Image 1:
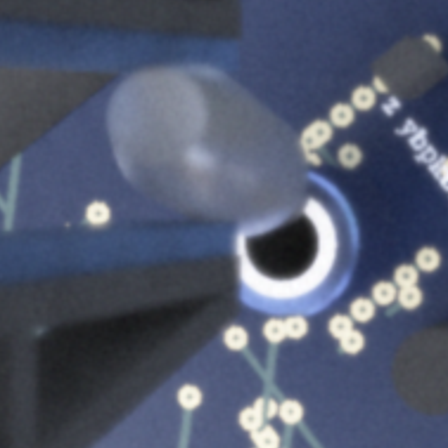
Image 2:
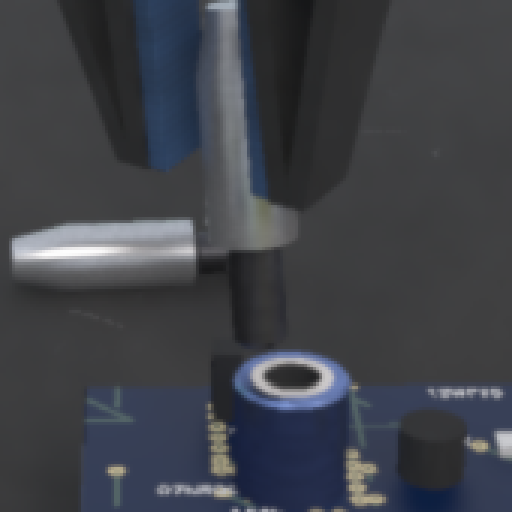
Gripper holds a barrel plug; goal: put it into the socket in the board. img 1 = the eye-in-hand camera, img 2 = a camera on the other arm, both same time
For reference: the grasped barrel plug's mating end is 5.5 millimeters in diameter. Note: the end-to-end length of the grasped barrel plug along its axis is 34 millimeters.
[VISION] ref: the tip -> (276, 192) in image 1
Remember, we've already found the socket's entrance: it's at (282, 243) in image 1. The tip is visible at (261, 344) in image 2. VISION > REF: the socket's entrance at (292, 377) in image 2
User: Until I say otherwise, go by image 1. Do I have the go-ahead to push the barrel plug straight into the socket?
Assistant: Not yet. Swing the barrel plug's back end 8.5° toward the bottom of the picture and 6.0° away from the viewer, pivoting on its tip. Shift the barrel plug 3.8 mm toward the bottom of the picture and 0.8 mm away from the viewer. Then guide it straight in.
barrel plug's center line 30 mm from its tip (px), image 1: (175, 128)
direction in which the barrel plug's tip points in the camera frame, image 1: [0.02, 0.16, 0.99]
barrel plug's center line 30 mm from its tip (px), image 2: (239, 49)
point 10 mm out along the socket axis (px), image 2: (294, 285)
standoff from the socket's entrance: 2.4 mm
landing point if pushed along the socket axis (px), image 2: (261, 365)
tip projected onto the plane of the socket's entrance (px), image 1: (285, 191)
